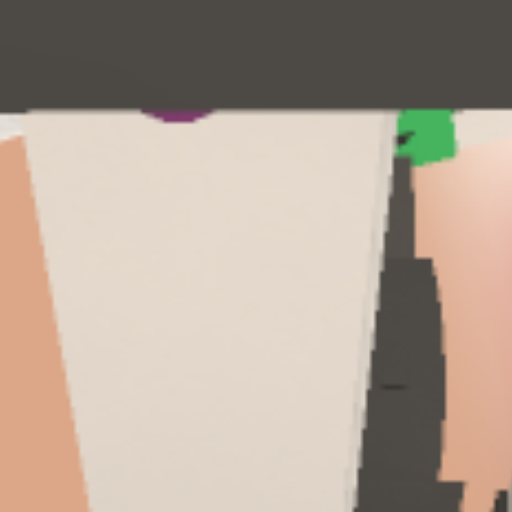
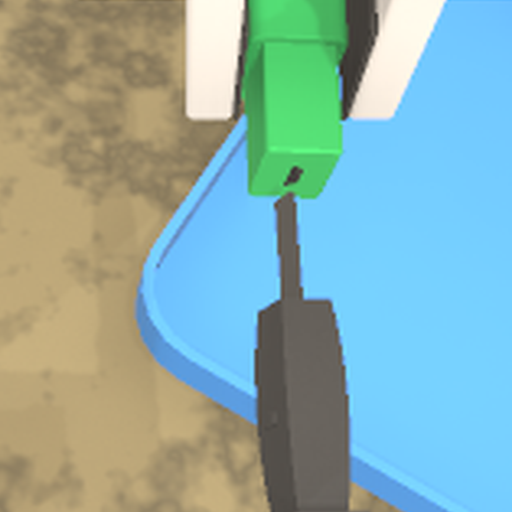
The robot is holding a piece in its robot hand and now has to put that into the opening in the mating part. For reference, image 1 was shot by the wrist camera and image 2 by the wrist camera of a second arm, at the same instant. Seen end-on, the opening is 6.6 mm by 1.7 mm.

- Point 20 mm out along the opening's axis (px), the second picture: [301, 324]
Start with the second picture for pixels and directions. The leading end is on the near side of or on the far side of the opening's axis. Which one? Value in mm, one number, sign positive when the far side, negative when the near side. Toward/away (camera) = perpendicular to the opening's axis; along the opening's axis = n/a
0
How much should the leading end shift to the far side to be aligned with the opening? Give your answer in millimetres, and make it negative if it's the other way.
0
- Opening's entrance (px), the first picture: [385, 143]
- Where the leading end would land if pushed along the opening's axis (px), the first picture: [383, 135]
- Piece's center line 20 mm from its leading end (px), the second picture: [297, 351]
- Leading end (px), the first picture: [387, 157]
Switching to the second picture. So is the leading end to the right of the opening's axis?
No
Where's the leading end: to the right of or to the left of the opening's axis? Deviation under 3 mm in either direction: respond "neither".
neither
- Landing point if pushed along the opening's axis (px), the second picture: [284, 175]
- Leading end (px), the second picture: [285, 196]
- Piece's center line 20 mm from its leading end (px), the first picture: [390, 327]
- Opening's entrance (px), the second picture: [294, 176]
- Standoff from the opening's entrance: 3 mm
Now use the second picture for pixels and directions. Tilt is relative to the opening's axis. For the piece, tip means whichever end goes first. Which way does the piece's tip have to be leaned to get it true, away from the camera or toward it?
Away
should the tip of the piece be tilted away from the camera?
yes
